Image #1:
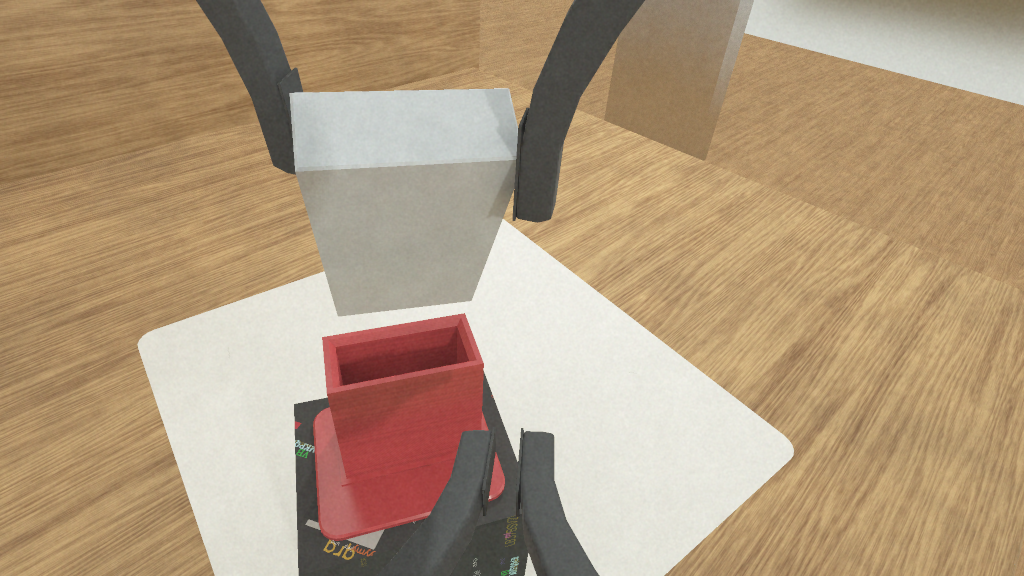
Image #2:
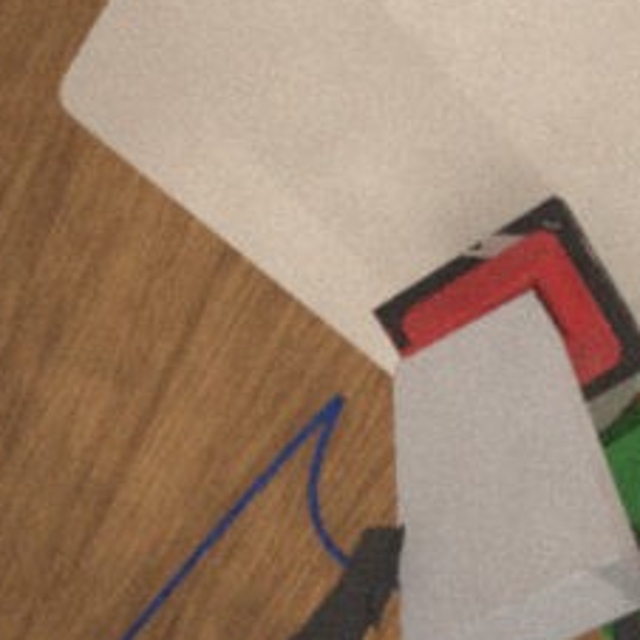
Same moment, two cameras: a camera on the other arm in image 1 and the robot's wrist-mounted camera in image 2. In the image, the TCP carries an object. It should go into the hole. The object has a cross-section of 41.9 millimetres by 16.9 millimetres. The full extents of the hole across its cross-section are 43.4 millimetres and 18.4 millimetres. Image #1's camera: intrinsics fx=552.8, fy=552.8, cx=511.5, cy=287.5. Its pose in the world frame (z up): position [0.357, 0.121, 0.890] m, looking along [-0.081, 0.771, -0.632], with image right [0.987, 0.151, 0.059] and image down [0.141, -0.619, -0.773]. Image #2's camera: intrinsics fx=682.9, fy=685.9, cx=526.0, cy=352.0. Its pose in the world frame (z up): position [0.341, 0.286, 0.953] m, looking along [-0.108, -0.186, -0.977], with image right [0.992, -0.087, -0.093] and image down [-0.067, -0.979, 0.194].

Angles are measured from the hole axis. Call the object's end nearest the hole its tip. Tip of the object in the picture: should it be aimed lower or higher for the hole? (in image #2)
lower
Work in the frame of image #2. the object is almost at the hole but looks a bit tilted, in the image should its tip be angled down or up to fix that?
its tip should be angled down.
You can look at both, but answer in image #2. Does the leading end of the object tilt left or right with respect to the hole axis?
left
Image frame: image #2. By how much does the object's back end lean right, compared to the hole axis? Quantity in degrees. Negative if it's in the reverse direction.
15
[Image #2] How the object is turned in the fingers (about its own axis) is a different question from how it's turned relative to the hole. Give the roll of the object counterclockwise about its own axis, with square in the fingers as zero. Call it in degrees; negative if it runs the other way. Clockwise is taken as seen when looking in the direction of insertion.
25
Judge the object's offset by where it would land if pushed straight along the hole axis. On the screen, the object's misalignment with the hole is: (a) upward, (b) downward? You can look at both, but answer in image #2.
(a) upward
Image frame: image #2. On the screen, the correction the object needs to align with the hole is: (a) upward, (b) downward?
(b) downward
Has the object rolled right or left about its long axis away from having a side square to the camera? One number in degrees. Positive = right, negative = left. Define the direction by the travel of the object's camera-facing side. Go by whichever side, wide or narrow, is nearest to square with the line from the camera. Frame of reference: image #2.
-21
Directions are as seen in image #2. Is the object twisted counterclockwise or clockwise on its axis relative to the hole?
clockwise
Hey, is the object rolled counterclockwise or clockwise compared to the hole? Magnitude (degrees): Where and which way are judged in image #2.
clockwise, 3°
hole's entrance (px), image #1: (401, 350)
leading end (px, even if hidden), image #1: (403, 284)
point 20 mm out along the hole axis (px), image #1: (397, 306)
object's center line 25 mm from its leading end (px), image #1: (404, 252)
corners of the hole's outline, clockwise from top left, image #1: (334, 342), (457, 321), (469, 357), (338, 382)
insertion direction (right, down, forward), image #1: [-0.06, 0.77, 0.63]
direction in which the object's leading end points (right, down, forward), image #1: [-0.20, 0.36, 0.91]
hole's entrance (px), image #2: (489, 348)
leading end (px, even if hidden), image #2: (477, 348)
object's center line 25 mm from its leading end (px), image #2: (489, 411)
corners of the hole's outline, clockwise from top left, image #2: (415, 358), (534, 285), (566, 338), (447, 408)
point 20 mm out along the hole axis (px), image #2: (479, 362)
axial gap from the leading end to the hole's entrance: 25.5 mm
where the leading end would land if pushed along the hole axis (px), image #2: (490, 333)
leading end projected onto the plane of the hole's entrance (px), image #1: (408, 340)
